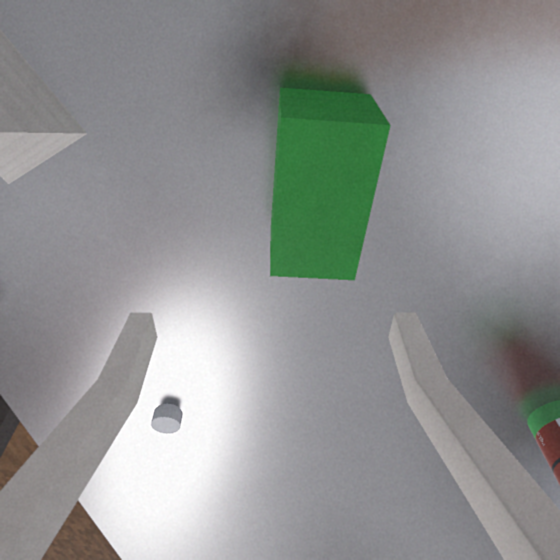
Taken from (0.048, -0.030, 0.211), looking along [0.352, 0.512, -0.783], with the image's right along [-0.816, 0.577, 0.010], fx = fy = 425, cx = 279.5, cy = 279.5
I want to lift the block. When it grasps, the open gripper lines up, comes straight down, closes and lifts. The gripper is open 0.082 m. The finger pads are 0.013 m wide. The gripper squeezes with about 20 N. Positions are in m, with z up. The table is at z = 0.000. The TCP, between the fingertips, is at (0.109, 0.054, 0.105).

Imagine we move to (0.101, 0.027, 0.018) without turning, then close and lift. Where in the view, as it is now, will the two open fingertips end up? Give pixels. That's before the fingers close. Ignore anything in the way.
(166, 153) and (341, 154)

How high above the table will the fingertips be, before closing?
0.018 m

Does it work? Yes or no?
No

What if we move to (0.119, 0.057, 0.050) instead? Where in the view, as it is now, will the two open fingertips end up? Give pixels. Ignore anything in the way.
(171, 254) and (349, 254)

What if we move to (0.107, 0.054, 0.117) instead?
(151, 348) and (404, 348)
